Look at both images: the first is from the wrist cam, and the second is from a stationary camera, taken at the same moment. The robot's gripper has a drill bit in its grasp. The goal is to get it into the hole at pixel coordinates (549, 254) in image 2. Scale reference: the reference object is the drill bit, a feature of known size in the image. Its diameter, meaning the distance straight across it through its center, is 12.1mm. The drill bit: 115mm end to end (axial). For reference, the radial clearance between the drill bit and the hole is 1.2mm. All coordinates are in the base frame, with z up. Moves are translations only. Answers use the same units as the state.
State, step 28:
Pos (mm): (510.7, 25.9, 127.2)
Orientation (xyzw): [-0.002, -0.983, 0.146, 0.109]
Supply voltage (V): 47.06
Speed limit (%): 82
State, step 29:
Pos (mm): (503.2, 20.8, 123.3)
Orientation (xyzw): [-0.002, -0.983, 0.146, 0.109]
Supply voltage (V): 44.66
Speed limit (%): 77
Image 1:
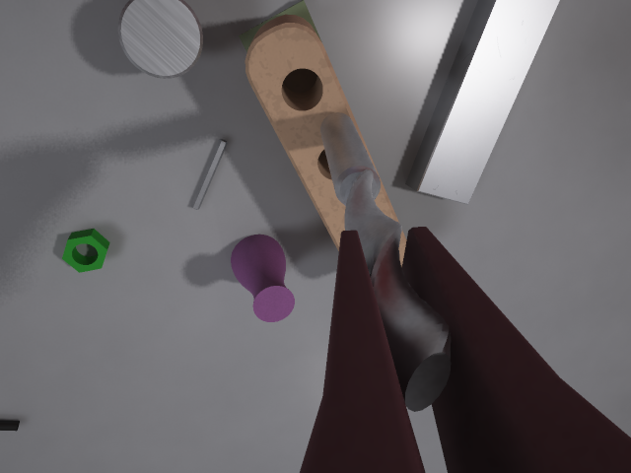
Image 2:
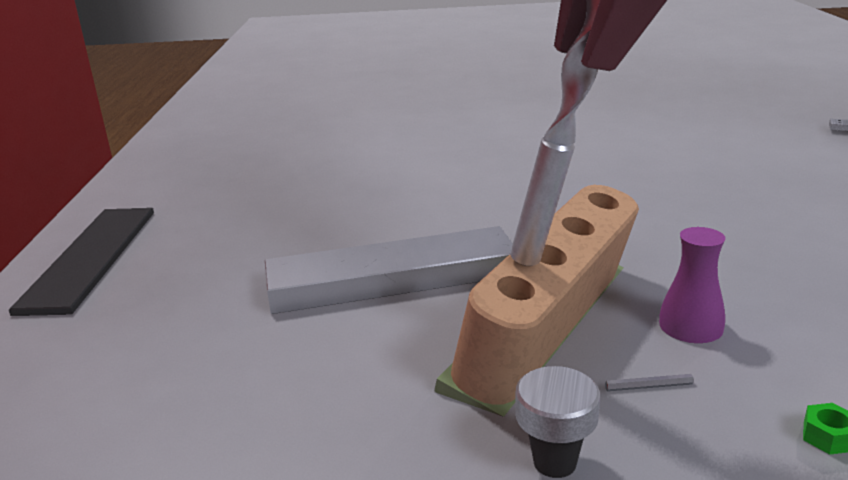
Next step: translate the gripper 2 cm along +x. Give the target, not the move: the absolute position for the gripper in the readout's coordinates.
(523.2, 20.8, 123.3)
